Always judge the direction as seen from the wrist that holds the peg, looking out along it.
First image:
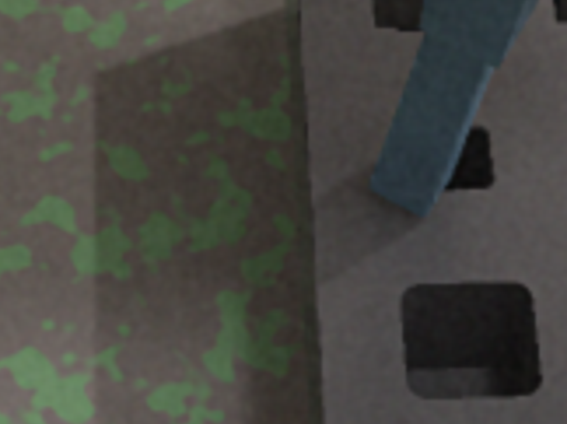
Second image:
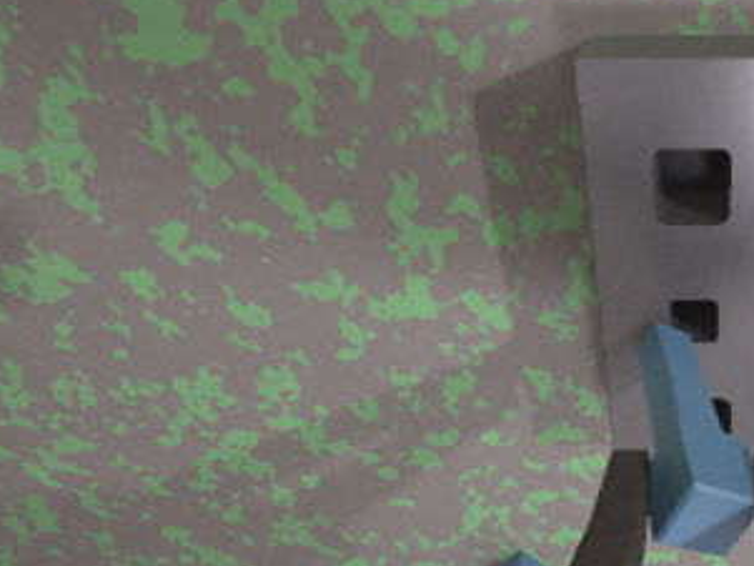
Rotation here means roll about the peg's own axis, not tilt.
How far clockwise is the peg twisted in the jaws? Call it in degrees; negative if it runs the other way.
29
